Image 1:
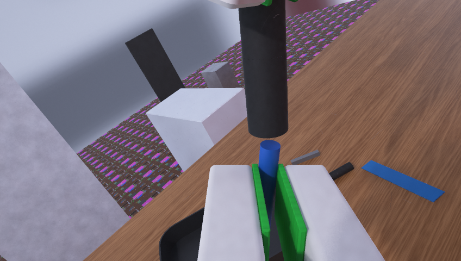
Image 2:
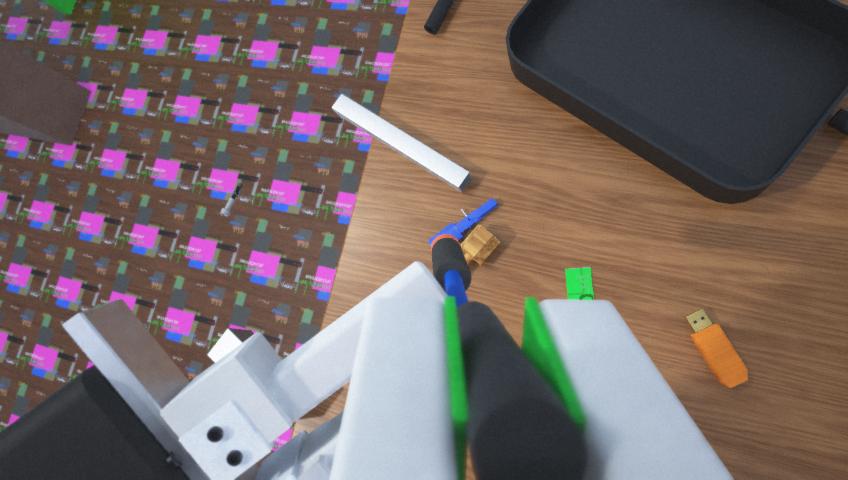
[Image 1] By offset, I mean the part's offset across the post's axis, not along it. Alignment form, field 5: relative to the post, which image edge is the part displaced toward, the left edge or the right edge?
Left edge
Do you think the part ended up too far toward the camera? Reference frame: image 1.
No
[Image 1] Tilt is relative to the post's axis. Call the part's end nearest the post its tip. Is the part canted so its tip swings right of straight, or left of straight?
Right
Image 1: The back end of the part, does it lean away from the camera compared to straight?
Yes
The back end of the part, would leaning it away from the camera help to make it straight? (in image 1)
No
